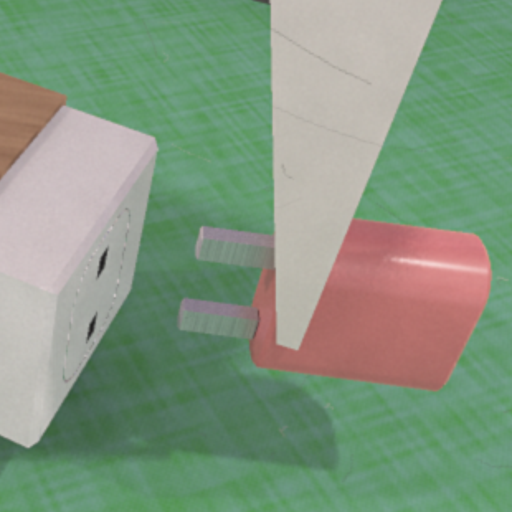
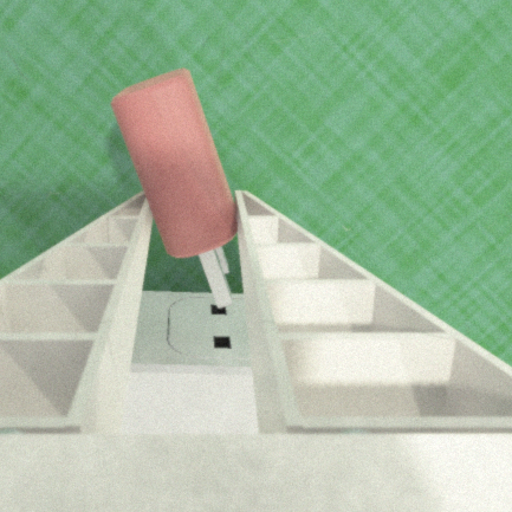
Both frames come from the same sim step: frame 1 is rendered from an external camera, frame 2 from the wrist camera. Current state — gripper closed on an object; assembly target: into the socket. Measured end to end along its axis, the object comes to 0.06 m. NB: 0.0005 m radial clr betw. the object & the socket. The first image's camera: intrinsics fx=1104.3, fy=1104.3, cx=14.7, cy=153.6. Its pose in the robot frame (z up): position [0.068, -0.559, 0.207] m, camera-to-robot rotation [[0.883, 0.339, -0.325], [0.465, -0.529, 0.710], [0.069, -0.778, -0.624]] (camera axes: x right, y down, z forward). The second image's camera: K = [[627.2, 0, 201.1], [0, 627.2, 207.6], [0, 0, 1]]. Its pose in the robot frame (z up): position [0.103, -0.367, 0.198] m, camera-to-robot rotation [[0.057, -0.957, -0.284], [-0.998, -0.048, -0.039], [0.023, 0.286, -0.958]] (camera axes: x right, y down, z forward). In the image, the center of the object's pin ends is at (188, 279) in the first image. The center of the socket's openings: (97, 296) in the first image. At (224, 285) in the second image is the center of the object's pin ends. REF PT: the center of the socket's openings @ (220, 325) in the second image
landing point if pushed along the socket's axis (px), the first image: (106, 246)
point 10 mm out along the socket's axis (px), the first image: (136, 311)
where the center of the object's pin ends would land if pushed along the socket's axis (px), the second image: (220, 349)
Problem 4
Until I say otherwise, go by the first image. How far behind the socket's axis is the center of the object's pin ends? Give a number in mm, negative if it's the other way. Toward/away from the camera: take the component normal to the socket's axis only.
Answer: -10
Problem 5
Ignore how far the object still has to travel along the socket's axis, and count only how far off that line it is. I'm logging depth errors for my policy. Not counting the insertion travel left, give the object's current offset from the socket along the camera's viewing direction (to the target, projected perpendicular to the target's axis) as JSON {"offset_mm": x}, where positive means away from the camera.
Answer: {"offset_mm": -10}
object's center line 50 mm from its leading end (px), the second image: (163, 118)
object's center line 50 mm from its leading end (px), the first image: (412, 308)
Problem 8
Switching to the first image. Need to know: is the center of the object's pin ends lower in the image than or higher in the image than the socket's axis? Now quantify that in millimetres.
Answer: higher, 11 mm
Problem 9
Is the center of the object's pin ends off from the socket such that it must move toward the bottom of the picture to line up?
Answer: yes
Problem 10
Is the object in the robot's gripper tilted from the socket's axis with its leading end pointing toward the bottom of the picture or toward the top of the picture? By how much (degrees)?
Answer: down, 14.3°
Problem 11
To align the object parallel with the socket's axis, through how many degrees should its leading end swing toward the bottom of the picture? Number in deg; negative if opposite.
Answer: -14.3
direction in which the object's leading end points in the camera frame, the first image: [-0.99, -0.13, 0.02]
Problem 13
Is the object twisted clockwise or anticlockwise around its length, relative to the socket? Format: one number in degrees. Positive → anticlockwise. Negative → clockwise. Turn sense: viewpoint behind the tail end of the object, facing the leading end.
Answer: -1.2
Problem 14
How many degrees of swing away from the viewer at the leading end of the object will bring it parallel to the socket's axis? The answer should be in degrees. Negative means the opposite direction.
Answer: 16.2
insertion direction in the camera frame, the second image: [-0.04, 0.96, 0.28]
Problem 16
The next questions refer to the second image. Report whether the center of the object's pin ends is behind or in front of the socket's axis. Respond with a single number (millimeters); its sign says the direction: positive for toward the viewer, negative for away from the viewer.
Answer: 15
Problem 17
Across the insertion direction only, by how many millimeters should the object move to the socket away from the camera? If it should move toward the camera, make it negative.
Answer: +15 mm
